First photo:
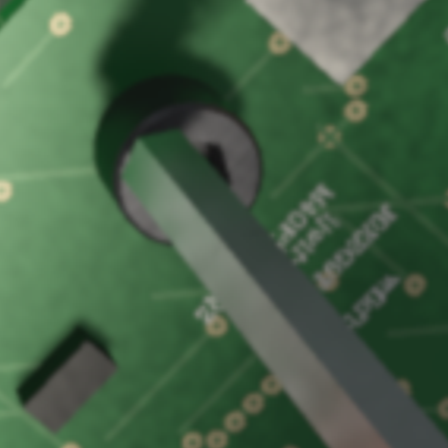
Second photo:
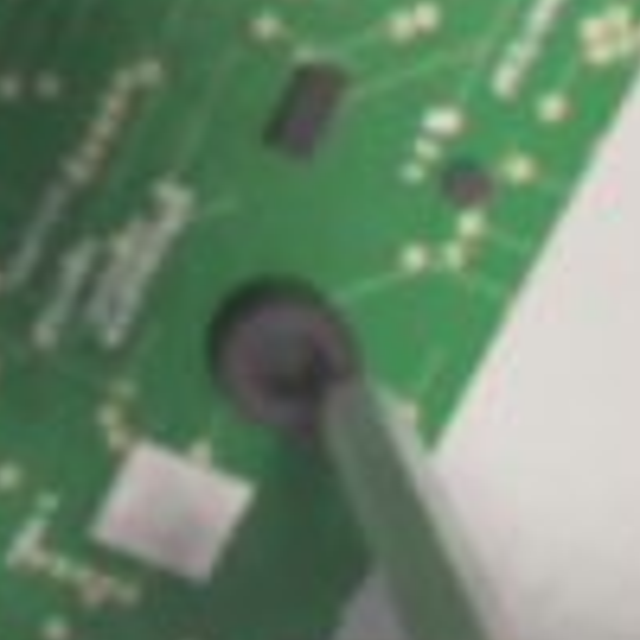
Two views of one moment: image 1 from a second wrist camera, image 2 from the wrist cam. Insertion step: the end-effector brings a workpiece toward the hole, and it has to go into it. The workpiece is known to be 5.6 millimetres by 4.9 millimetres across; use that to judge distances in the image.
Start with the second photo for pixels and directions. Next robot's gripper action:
Swing the workpiece's tail end 4 degrees right, pivoting on its leading end. Twist it 22 degrees clockwise, as seen from its tail end. Shift the workpiece 4.0 mm left and 1.4 mm up in the image. Then guide it straight in.
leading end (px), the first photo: (161, 165)
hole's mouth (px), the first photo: (189, 177)
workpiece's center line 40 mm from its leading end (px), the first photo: (365, 416)
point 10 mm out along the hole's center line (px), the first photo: (224, 222)
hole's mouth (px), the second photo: (290, 368)
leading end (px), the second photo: (359, 409)
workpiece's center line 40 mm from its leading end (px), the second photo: (442, 595)
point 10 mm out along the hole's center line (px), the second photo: (315, 408)
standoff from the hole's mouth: 5.6 mm
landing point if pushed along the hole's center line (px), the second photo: (344, 386)
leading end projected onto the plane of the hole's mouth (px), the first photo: (143, 142)

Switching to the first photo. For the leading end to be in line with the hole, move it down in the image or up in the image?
down

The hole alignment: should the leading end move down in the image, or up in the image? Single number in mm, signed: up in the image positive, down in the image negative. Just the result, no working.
-2.5

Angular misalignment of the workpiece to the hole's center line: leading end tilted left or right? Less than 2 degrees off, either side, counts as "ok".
left

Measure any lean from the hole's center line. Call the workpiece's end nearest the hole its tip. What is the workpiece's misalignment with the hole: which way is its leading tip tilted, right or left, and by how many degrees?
Left, 4 degrees
